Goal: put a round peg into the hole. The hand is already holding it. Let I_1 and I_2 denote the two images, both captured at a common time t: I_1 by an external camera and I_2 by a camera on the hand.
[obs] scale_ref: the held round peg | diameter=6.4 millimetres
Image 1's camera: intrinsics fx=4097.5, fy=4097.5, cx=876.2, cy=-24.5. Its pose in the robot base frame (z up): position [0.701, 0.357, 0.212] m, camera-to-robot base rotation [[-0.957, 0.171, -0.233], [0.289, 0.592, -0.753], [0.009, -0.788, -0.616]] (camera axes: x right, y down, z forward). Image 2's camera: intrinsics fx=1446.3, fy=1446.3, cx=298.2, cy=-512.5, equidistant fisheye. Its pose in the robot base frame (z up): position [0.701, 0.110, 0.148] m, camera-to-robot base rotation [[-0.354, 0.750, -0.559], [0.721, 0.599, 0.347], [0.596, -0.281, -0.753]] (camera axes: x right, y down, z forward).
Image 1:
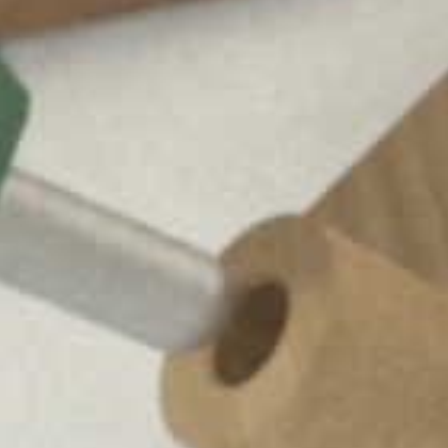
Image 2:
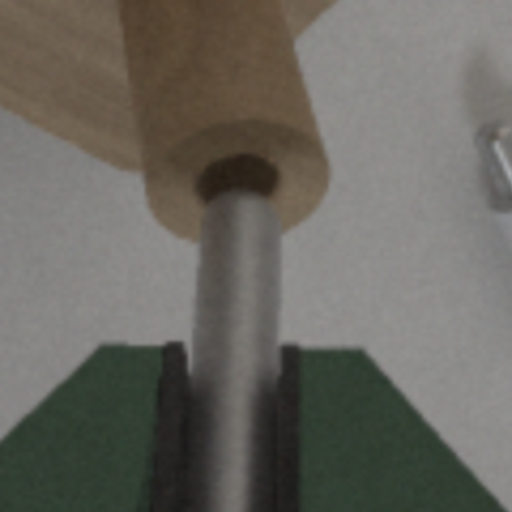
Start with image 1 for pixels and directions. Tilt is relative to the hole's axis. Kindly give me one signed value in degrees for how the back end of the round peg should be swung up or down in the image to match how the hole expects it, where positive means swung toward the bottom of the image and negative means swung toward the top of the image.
-4°
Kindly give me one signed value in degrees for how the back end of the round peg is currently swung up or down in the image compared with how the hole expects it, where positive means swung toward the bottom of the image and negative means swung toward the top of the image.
+4°
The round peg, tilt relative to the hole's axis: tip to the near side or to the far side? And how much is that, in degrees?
near side, 10°
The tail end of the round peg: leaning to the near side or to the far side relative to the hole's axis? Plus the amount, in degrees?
far side, 10°
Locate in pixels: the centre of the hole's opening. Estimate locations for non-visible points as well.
(246, 331)
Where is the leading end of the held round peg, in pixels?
(225, 320)
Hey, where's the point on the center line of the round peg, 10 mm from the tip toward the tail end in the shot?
(76, 254)
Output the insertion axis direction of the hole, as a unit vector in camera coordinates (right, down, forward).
[0.65, 0.45, 0.61]
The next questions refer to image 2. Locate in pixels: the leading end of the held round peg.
(241, 200)
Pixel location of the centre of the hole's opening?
(238, 186)
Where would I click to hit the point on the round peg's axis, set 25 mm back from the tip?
(231, 455)
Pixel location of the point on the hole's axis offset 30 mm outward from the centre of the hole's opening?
(310, 483)
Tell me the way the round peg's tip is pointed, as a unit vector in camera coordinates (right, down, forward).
[0.00, -0.35, 0.94]
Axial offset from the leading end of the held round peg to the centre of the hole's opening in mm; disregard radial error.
1.6 mm
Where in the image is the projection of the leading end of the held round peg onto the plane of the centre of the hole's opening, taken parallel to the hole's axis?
(238, 186)
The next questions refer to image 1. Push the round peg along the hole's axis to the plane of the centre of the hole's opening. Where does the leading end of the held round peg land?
(246, 331)
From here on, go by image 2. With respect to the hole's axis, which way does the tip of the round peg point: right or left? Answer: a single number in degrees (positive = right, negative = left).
11
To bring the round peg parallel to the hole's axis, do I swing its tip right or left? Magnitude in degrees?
left, 11°
